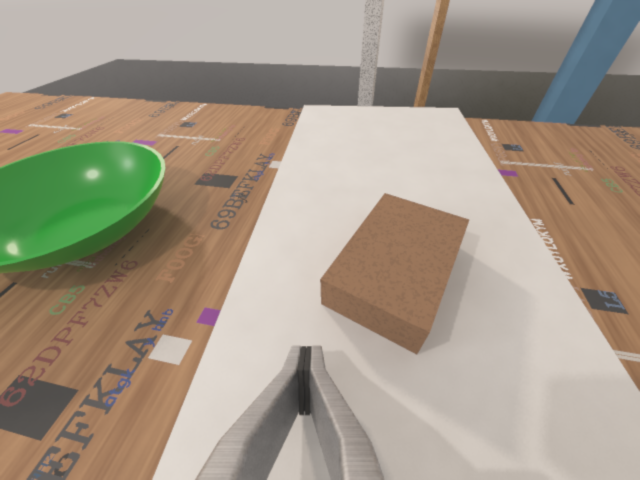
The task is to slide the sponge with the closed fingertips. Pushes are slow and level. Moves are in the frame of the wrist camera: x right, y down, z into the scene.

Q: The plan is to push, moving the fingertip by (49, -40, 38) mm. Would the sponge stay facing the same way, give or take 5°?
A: Yes.

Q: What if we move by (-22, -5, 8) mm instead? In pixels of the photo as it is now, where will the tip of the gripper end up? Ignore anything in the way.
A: (266, 350)
